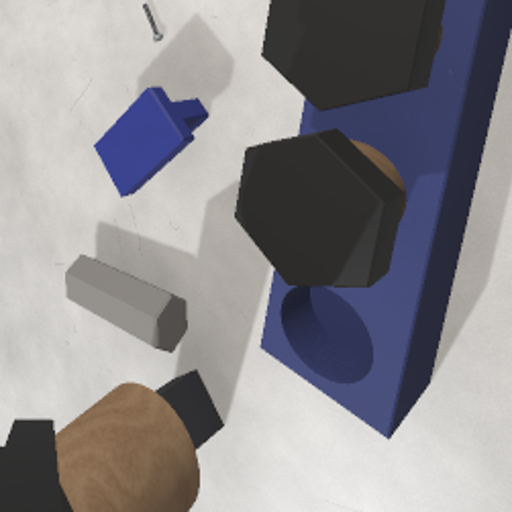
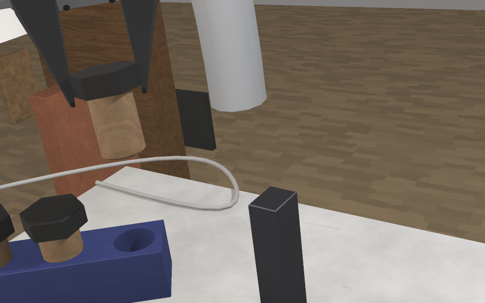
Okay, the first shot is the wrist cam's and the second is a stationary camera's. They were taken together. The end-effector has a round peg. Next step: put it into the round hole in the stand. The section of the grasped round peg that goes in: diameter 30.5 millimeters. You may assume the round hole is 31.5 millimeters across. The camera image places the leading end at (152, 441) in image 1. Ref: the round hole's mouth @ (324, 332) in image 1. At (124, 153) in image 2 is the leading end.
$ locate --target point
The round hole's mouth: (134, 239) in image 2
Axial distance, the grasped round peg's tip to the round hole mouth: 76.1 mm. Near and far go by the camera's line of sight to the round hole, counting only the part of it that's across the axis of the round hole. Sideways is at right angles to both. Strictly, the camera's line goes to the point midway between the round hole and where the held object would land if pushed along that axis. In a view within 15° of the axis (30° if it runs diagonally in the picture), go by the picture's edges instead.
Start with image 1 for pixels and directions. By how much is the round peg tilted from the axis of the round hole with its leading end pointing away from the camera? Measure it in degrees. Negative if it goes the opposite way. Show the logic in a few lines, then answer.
Leading end at (152, 441)
20 mm back along its center line: (106, 487)
If it were straight, that would be at (99, 483)
The difference has a component of 4.8 px towards the camera
At about 2.29 px/mm, that's 4.8 / 2.29 = 2.1 mm
Its back end leans asin(2.1 / 20) = 6° that way, so its leading end points away from the camera
Answer: 6
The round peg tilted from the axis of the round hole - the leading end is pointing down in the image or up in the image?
up
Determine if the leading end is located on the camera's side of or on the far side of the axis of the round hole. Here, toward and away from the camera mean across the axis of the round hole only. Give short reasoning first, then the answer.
Image 1: leading end at (152, 441), round hole at (324, 332)
Image 2: leading end at (124, 153), round hole at (134, 239)
Let g be the gap along the axis, d the offset away from image 1's camera, and s the offset downward in image 1
s ≈ -5.3 mm
In image 1 it looks 54.7 mm out along the axis: 0.59 g + 0.81 d + 0.02 s = 54.7
In image 2 it looks 58.7 mm out along the axis: 0.85 g - 0.33 d + 0.41 s = 58.7
Solving: g = 76.3 mm, d = 12.1 mm
Answer: far side
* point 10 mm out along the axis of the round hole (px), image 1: (310, 343)
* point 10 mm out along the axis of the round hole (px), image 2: (131, 228)
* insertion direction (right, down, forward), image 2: [0.12, 0.90, 0.43]
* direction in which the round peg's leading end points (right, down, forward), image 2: [0.18, 0.93, 0.32]
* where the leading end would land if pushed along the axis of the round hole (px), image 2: (144, 245)
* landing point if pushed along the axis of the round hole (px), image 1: (290, 335)
